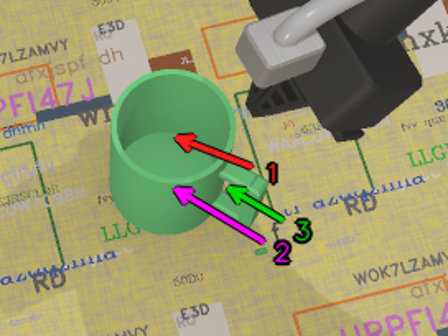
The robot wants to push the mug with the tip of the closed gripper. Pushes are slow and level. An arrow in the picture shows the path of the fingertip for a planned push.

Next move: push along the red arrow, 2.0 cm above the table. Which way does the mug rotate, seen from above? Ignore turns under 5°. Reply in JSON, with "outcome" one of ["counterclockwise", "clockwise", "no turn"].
{"outcome": "counterclockwise"}
